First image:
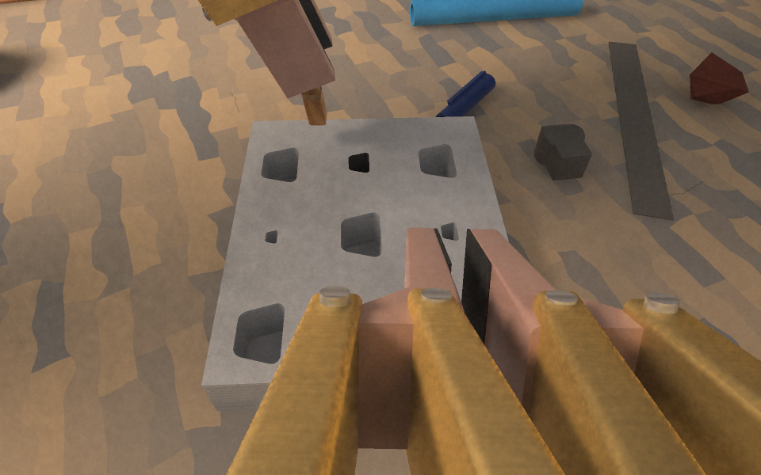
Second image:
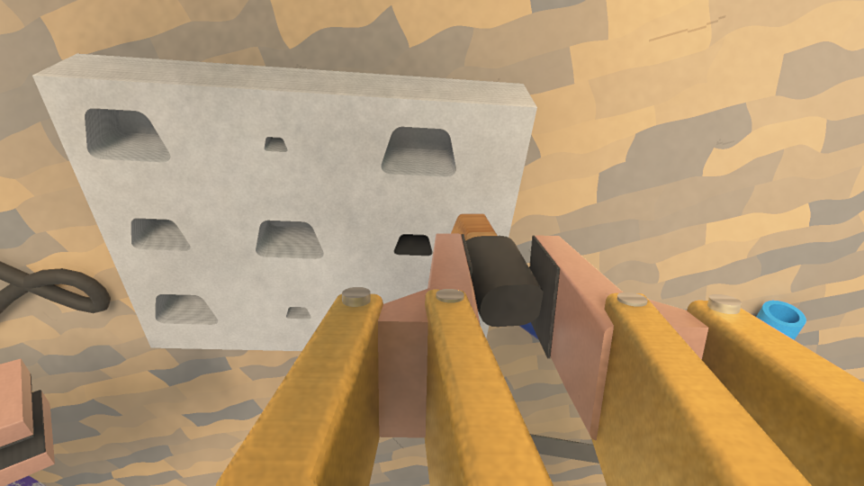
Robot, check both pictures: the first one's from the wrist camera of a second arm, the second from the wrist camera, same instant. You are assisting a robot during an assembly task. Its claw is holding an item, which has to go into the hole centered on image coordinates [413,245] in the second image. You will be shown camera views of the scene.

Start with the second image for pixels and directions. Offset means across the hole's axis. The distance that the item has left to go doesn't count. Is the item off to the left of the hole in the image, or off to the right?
It's off to the right.
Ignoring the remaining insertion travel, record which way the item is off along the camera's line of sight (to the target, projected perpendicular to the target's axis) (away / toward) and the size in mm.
Toward, 15 mm
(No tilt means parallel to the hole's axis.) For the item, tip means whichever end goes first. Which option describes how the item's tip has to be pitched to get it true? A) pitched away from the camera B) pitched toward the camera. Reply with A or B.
B
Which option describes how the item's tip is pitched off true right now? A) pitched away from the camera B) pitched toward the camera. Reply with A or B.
A
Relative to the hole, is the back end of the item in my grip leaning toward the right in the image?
Yes
